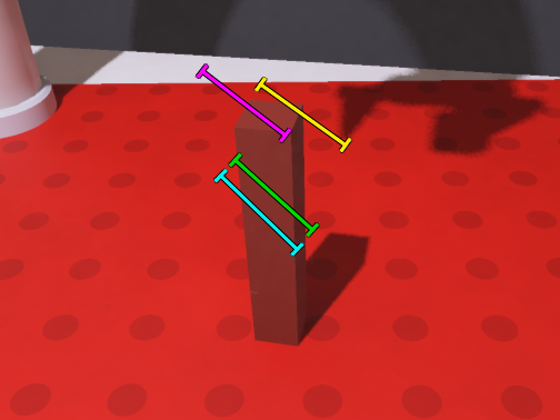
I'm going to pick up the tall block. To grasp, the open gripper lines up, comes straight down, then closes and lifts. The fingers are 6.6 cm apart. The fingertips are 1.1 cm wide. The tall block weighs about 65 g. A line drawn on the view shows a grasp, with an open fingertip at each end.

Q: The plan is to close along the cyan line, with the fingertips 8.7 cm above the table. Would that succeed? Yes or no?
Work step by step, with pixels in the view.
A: Open fingertips: (220, 175) and (297, 249)
Way in: clear.
The fingers overlap it by 4.1 cm from their tips.
They only catch its edge, so the first finger pushes it aside.
Answer: No
